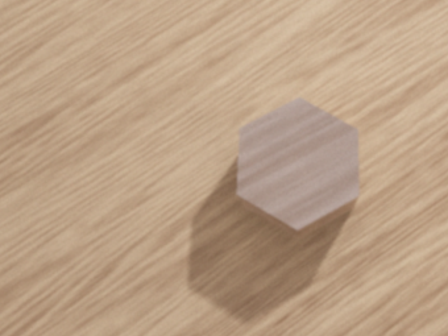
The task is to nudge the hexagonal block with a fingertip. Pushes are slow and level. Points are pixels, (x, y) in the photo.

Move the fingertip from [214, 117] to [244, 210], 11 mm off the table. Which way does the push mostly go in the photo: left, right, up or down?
down

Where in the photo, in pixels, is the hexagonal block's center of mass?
[298, 169]

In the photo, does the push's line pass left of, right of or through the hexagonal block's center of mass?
Left of it

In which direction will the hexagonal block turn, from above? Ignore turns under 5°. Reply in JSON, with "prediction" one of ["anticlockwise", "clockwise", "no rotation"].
{"prediction": "anticlockwise"}
